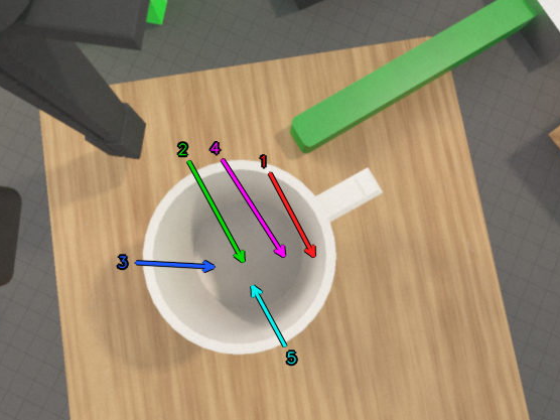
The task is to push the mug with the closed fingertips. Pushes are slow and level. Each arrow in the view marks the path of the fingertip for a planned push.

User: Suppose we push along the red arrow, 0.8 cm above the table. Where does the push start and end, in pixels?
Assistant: From [270, 173] to [313, 255]

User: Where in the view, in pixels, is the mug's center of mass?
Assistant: [257, 247]

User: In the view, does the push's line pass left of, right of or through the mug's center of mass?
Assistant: Right of it

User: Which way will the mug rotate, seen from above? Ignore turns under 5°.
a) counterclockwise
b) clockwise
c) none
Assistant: b
